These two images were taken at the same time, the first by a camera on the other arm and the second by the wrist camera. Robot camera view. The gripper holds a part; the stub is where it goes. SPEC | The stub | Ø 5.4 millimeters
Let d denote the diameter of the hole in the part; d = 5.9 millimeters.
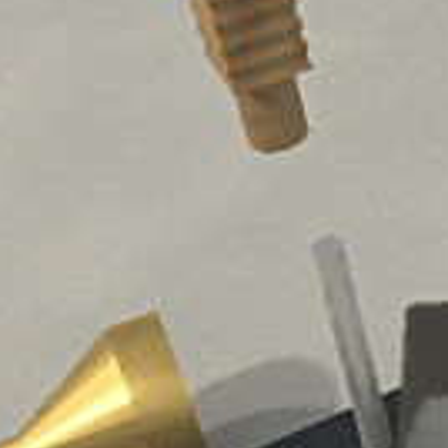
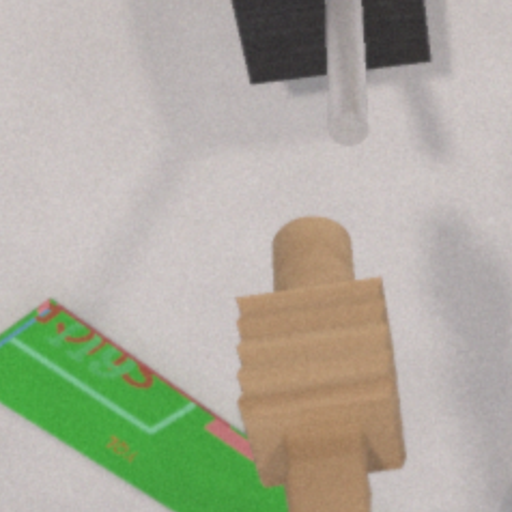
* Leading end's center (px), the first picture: [278, 136]
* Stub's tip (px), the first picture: [327, 246]
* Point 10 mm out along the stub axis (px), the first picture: [315, 198]
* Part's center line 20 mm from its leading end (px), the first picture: [248, 24]
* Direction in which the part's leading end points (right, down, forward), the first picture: [0.12, 0.84, 0.53]
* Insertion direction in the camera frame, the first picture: [0.10, 0.82, 0.56]
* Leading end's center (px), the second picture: [311, 245]
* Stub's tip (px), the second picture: [348, 129]
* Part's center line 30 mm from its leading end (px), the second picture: [324, 435]
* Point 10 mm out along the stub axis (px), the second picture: [350, 177]
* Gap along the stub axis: 26.8 mm
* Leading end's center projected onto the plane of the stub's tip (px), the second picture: [310, 110]
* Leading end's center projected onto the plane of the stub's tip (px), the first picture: [314, 269]
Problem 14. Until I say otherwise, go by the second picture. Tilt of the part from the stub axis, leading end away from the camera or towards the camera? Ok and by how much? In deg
0°
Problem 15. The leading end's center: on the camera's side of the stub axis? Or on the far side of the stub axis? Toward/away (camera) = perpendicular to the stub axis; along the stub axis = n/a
Camera's side
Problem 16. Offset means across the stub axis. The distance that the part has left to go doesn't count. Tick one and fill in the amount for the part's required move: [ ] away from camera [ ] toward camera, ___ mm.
Away from camera, 3.3 mm
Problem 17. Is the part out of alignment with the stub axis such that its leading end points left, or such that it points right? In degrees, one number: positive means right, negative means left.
-2
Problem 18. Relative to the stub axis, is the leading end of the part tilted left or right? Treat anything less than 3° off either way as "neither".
neither
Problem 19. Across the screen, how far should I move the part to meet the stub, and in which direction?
5.0 mm to the right
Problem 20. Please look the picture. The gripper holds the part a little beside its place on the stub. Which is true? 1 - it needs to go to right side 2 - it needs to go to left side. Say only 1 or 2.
1
